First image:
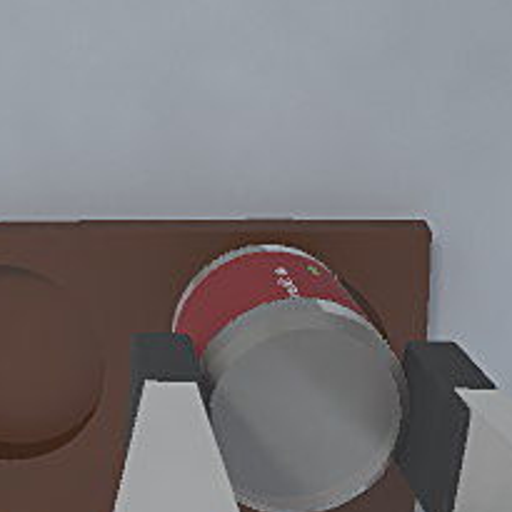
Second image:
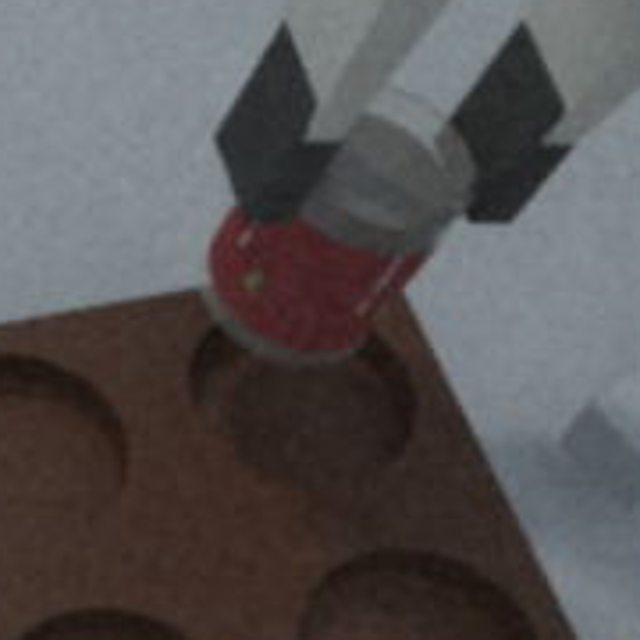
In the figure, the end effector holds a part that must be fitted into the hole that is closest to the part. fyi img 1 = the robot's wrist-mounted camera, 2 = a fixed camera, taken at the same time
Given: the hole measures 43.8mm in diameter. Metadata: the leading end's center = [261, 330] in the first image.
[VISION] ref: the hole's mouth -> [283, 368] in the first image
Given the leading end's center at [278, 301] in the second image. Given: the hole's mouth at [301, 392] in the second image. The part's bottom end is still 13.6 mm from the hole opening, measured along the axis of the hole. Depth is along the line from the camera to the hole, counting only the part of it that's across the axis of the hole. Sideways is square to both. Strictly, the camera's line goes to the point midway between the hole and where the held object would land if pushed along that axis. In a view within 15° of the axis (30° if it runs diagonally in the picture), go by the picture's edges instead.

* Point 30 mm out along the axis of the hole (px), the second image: [353, 295]
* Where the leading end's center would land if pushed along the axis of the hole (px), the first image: [262, 308]
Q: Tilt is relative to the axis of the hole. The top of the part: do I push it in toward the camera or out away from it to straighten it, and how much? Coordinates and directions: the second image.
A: In toward the camera, 6 degrees
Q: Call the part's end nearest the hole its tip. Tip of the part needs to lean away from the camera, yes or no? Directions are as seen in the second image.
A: Yes
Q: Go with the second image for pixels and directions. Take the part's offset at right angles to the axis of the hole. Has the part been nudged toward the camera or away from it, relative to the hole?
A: Away from it
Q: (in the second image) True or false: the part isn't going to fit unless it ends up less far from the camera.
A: True
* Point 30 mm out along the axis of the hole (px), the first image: [284, 429]
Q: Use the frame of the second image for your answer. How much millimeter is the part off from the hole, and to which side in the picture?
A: 11.5 mm to the left
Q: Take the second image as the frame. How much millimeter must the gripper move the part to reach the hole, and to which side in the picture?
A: 11.5 mm to the right
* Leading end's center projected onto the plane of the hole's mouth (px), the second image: [257, 344]
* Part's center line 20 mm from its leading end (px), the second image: [328, 230]
